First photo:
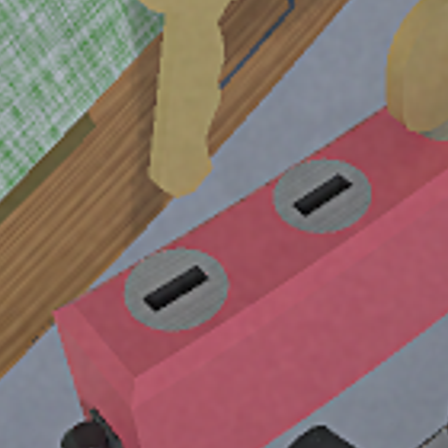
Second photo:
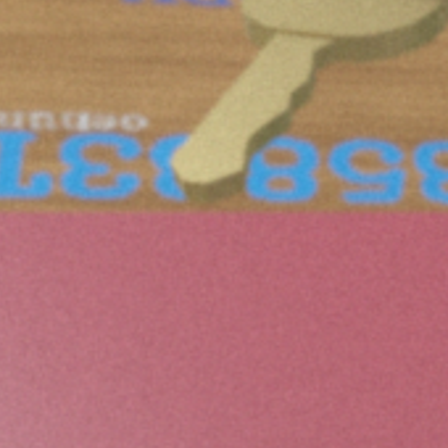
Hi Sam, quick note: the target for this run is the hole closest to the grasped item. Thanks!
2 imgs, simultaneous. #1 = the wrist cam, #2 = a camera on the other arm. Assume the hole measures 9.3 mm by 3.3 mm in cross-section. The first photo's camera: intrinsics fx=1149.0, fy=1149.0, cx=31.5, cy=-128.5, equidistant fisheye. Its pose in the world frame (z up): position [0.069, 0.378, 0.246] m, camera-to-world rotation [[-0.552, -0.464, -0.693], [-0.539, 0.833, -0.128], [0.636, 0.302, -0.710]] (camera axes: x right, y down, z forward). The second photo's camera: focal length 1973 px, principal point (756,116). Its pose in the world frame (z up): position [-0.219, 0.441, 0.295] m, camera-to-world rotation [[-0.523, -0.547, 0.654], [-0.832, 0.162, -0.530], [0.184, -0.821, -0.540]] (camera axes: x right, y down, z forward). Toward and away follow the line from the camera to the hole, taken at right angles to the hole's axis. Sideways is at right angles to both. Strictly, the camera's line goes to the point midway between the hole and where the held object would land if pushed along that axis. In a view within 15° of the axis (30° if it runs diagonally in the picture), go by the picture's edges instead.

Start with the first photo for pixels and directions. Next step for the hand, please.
Tilt the grasped item's rear end 12.0° left and 5.5° closer to the camera, pivoting on its tip. Move the grasped item 2.6 mm left and 2.2 mm closer to the camera. Then slide it straight in.

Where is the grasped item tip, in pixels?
(180,189)

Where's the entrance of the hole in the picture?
(176,288)

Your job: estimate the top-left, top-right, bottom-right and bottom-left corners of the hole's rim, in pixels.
(141,298), (196,264), (210,279), (154,313)

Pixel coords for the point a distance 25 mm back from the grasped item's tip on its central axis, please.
(199,29)

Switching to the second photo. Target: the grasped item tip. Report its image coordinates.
(196,192)

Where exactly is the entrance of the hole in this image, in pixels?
(114,295)

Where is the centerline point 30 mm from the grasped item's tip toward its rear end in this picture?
(316,43)

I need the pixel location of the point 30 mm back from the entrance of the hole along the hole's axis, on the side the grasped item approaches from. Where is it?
(190,123)

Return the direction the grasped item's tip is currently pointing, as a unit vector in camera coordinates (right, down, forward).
[-0.23, 0.54, -0.81]

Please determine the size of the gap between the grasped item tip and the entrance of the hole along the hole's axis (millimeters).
18.1 mm

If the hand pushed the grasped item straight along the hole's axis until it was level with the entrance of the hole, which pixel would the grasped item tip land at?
(150,301)

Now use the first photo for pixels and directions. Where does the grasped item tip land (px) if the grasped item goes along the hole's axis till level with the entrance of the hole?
(192,273)

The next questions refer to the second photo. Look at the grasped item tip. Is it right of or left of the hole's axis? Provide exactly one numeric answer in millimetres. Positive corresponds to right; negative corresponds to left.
3.3

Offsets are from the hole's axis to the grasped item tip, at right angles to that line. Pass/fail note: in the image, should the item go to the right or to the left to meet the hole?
To the left
